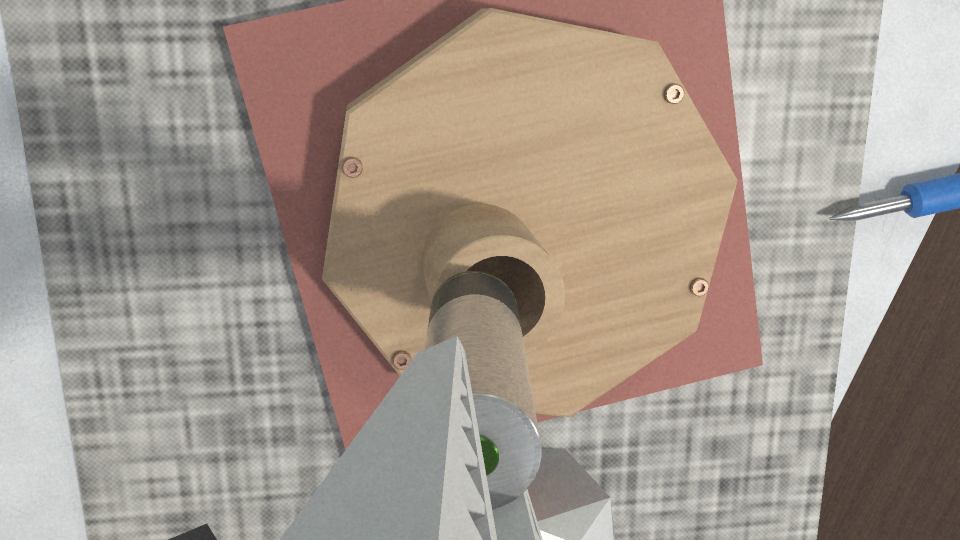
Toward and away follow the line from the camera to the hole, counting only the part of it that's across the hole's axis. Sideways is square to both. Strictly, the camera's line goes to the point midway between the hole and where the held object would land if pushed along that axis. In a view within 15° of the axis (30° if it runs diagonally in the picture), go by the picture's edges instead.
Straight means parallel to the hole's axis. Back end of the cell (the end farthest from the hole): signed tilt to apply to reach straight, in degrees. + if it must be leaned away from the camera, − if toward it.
3°
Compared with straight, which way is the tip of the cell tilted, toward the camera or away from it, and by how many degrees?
Away from the camera, 3°
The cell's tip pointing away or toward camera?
away
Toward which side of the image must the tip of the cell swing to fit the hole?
Left
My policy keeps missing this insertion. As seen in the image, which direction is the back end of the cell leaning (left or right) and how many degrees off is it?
Left, 6 degrees
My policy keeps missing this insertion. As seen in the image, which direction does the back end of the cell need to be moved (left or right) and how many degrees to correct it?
Right, 6 degrees
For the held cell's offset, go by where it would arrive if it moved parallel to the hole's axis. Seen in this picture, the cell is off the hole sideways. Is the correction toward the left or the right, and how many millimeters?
Toward the right, 6.7 mm
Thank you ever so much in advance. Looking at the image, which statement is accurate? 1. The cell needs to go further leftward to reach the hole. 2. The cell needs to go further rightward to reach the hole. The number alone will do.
2
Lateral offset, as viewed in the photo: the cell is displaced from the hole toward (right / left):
Left
